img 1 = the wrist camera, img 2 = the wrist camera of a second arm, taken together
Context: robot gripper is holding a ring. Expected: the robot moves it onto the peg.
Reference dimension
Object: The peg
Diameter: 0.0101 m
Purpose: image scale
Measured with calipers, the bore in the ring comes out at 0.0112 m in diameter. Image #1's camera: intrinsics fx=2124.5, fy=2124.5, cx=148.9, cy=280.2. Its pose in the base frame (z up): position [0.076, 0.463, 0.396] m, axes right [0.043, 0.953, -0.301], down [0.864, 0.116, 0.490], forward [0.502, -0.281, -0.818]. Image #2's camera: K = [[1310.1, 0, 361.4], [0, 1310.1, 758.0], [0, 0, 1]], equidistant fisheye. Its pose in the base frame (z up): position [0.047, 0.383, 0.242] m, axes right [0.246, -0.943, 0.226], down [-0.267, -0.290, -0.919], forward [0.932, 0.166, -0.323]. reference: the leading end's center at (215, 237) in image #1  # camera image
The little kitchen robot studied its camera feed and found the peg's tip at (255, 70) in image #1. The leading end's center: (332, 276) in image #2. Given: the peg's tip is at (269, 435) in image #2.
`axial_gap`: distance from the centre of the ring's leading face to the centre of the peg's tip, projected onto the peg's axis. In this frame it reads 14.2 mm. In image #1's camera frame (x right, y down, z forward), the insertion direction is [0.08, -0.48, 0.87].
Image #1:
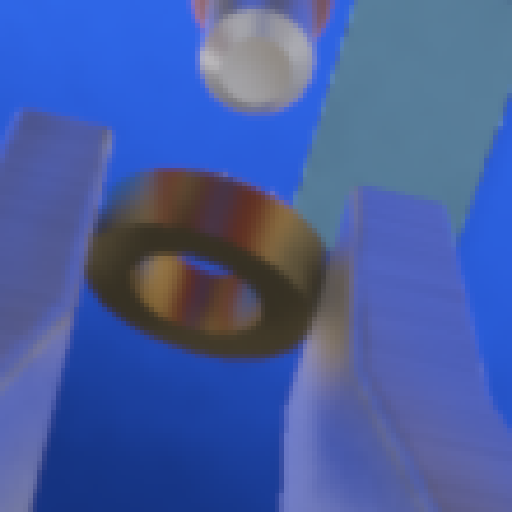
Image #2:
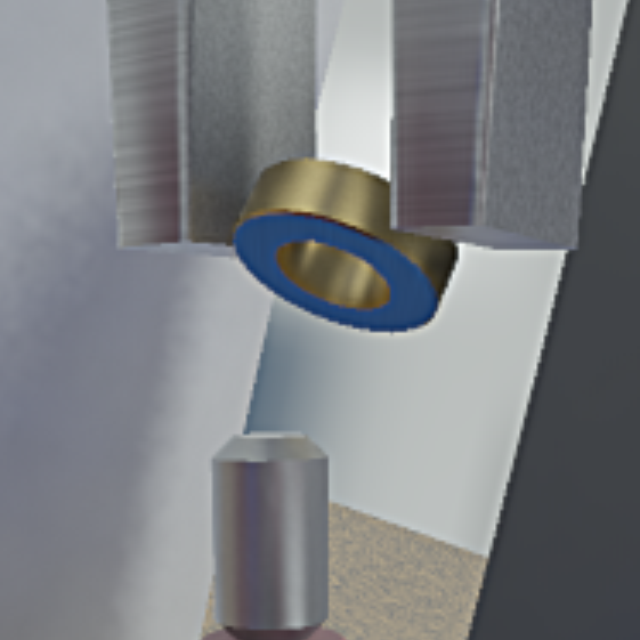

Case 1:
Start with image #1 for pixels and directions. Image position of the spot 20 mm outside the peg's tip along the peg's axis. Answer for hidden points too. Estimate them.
(247, 169)

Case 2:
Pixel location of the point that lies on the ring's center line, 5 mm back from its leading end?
(199, 285)

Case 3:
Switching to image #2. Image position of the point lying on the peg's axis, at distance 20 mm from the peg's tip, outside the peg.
(268, 204)

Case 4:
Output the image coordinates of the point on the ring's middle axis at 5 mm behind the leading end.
(352, 232)

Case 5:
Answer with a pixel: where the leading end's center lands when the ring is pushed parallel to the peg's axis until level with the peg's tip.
(332, 429)

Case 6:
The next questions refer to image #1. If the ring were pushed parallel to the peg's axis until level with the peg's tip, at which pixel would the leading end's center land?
(223, 165)

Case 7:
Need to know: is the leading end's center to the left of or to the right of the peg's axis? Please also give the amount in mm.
2.0 mm left

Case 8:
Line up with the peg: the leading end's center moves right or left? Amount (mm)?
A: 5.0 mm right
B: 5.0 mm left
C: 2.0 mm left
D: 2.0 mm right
D

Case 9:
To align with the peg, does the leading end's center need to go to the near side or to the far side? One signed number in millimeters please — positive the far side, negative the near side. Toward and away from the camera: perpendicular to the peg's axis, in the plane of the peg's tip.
-9.5

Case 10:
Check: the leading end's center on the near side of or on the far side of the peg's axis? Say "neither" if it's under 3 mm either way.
far side

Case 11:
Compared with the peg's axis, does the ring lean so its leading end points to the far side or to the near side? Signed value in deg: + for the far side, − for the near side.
-30

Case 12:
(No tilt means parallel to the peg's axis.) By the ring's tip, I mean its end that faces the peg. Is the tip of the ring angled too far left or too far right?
Too far right

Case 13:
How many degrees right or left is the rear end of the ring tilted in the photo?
11° left.

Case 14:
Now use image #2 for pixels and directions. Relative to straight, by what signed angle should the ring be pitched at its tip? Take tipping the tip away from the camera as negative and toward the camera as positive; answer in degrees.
-24°

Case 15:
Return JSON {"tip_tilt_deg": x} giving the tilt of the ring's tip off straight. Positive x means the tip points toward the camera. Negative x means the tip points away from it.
{"tip_tilt_deg": 24}

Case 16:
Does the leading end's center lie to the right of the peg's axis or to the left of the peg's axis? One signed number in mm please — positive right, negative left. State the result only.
+5.6

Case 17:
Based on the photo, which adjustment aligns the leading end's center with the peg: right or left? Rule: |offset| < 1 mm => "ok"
left
